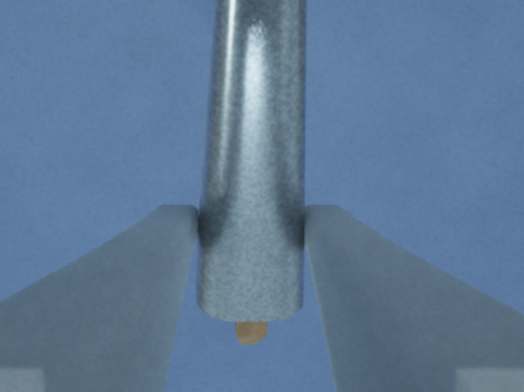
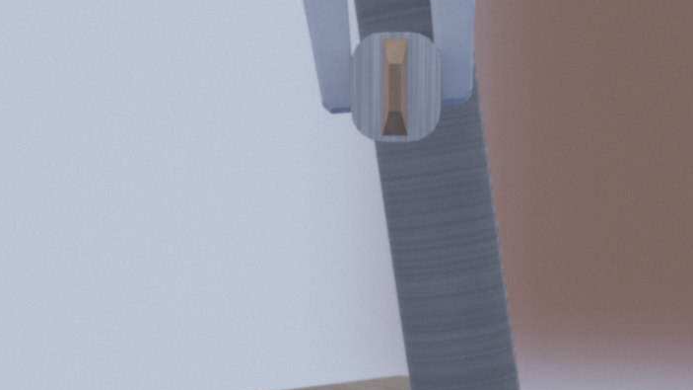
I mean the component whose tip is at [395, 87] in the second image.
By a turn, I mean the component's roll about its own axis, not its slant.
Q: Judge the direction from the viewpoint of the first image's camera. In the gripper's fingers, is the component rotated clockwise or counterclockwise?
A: counterclockwise

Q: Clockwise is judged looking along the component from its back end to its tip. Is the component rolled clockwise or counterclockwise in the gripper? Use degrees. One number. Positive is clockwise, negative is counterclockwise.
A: -4

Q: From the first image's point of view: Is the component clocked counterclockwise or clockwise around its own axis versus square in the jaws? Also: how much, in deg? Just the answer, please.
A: counterclockwise, 4°

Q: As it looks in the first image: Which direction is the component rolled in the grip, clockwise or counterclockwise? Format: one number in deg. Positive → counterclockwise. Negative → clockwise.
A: 4
